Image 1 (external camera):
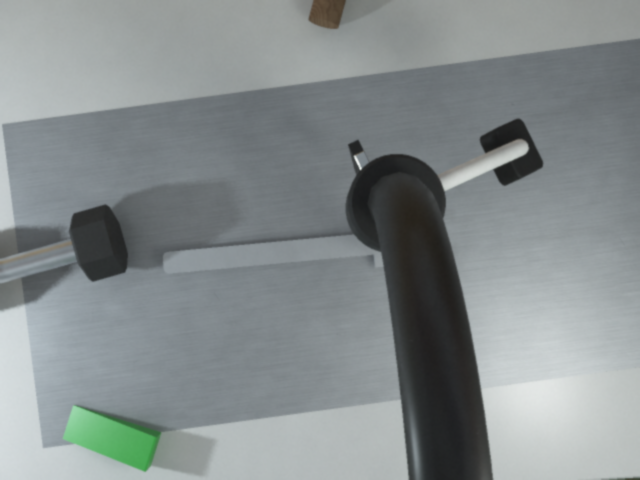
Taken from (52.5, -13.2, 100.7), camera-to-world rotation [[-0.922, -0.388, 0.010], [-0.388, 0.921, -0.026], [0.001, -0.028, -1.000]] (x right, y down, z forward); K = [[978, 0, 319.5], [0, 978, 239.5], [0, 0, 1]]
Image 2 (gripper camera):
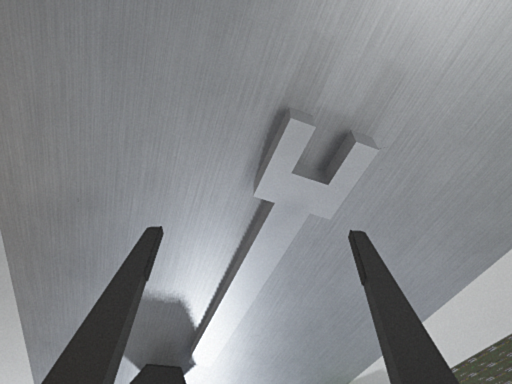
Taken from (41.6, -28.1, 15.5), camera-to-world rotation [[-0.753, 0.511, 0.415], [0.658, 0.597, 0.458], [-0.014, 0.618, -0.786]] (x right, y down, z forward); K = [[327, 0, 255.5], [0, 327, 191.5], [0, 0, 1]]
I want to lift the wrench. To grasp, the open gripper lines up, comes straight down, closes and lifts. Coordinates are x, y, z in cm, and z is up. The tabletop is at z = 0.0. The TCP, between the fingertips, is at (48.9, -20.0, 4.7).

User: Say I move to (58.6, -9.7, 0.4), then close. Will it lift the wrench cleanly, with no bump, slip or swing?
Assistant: No
